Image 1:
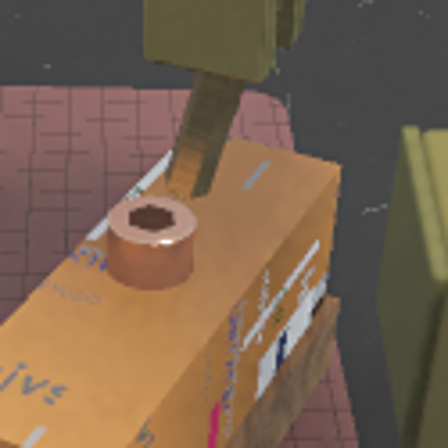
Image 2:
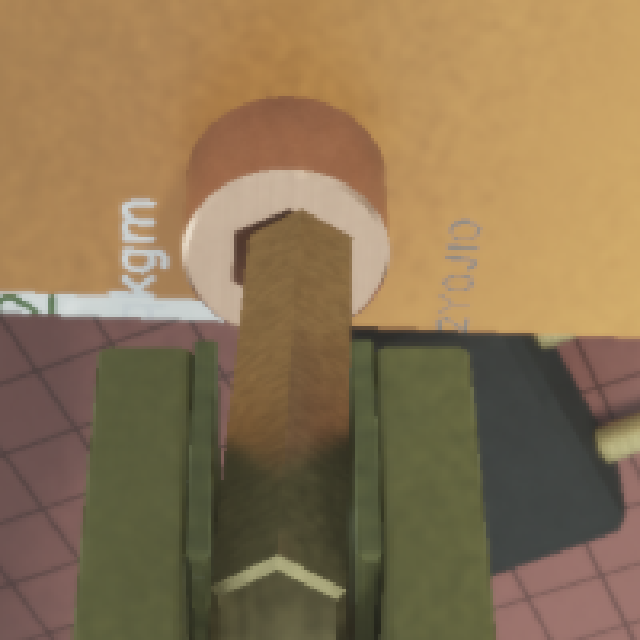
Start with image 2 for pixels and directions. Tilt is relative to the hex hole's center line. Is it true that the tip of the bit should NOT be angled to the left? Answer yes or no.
no
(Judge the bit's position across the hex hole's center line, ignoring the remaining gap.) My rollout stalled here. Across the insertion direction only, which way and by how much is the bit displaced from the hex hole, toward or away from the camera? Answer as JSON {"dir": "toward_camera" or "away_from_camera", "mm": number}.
{"dir": "toward_camera", "mm": 7}
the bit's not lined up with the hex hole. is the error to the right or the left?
to the right
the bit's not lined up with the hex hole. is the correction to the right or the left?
to the left
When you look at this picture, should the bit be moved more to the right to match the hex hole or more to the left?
left
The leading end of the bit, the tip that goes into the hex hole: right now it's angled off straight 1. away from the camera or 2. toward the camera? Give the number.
1
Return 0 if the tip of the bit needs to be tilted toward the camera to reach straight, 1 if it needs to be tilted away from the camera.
0
